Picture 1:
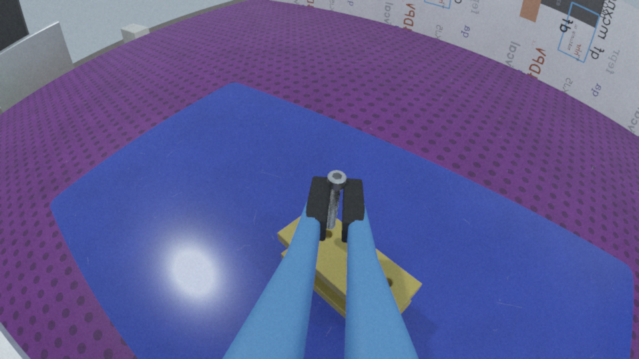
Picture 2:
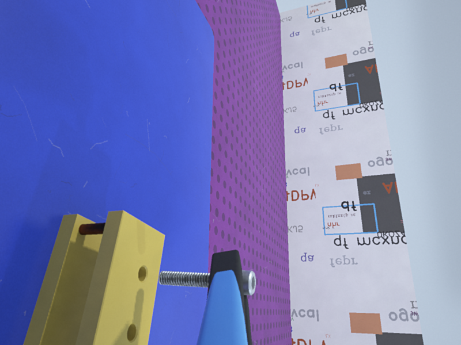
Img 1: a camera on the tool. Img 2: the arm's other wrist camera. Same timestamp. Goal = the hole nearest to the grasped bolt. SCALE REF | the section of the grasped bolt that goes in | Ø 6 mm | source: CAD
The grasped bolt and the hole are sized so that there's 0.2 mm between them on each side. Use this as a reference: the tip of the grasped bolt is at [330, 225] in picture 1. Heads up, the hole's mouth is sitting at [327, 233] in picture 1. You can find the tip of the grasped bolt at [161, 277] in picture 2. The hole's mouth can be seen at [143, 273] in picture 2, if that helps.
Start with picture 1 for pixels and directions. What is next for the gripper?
Swing the grasped bolt's rear end 3.2 deg left, pivoting on its tip. Move the grasped bolt 1.4 mm left and 0.9 mm away from the camera. Then push it straight in.
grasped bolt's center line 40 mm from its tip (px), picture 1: [336, 177]
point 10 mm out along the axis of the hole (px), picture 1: [327, 223]
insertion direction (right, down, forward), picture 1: [0.00, 0.71, 0.71]
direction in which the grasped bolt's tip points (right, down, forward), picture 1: [-0.06, 0.70, 0.71]
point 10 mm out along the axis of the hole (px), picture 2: [162, 273]
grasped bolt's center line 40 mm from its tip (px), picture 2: [250, 282]
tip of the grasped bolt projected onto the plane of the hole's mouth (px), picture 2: [142, 277]
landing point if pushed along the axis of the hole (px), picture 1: [329, 235]
